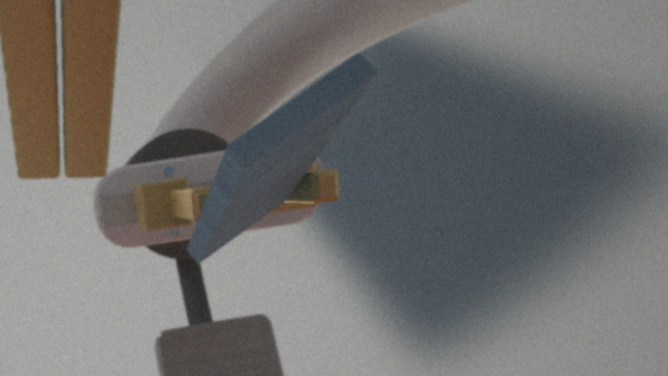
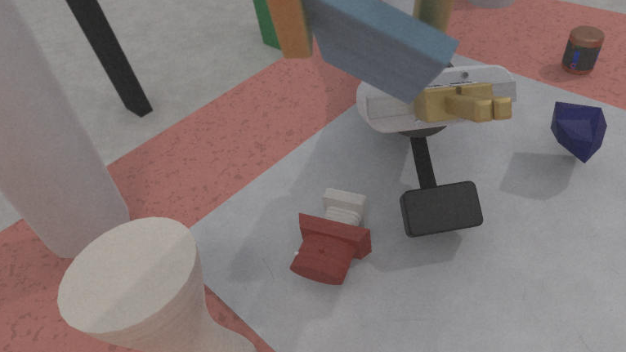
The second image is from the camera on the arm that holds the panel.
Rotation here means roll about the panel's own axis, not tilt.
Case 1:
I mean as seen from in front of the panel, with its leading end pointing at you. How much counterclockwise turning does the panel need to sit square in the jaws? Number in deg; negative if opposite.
-28

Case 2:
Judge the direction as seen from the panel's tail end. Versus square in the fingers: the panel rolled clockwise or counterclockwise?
clockwise
